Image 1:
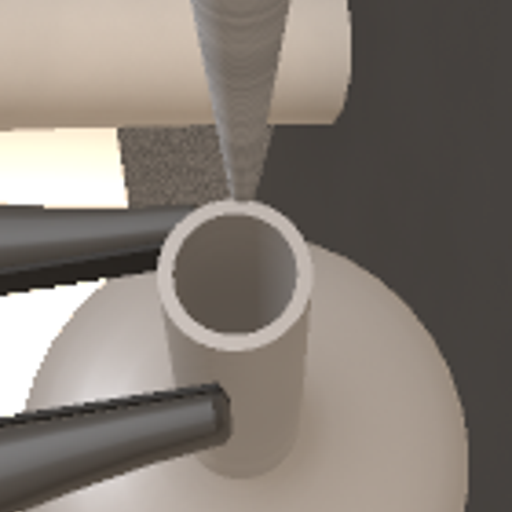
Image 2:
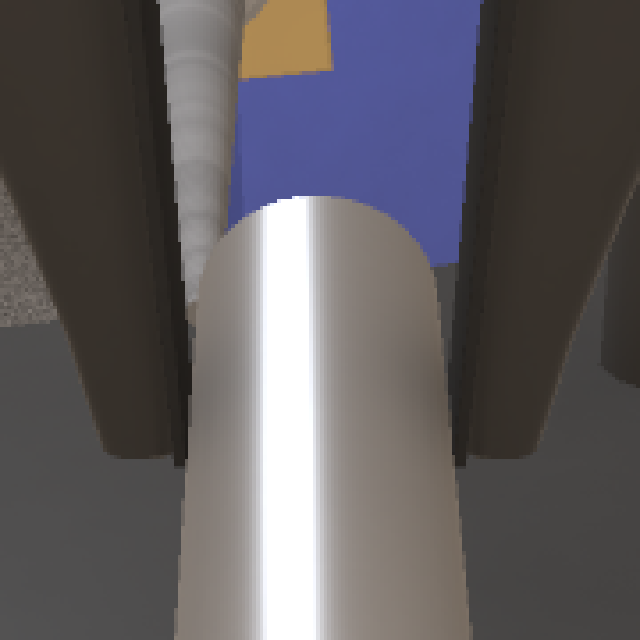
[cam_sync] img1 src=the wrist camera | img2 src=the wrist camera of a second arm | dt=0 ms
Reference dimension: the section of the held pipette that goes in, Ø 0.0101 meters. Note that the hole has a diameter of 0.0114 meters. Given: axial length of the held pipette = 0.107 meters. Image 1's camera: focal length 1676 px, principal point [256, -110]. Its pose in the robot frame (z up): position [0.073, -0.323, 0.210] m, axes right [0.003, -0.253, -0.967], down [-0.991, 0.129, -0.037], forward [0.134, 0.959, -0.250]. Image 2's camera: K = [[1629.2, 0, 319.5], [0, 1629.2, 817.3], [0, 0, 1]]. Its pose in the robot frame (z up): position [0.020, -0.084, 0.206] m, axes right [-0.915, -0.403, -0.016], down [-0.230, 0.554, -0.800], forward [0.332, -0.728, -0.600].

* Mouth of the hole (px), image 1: [235, 273]
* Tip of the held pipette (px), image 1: [241, 193]
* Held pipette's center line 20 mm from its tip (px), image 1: [241, 92]
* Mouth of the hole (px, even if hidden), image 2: [317, 307]
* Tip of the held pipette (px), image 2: [202, 313]
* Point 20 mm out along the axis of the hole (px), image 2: [314, 136]
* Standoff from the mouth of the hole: 1.6 mm
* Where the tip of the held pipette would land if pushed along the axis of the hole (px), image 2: [201, 328]
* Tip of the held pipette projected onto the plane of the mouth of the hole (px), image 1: [241, 199]
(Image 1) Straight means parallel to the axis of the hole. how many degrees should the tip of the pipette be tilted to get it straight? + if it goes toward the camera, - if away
-3.5°
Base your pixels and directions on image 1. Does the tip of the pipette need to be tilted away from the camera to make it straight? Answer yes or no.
yes
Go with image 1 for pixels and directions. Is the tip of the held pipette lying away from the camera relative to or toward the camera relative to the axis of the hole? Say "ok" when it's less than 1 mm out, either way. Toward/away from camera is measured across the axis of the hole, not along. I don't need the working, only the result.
Away
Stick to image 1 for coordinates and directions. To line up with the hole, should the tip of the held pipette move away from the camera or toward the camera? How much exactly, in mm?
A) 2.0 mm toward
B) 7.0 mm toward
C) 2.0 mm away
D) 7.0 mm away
B
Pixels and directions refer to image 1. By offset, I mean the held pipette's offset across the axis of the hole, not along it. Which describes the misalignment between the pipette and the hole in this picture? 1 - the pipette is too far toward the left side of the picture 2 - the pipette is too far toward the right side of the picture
2
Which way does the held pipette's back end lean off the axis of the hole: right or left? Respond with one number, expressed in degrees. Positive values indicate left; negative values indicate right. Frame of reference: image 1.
-0.5
